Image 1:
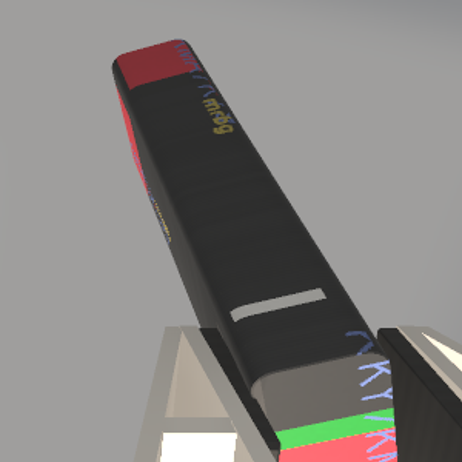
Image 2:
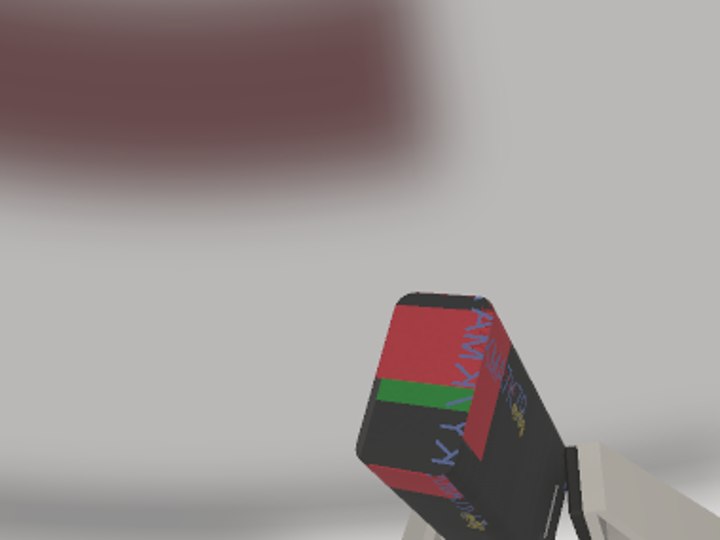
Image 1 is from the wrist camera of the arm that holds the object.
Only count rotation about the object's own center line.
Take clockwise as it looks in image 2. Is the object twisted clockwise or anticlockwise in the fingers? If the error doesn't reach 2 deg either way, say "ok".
Clockwise

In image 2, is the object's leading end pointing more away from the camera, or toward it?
Toward
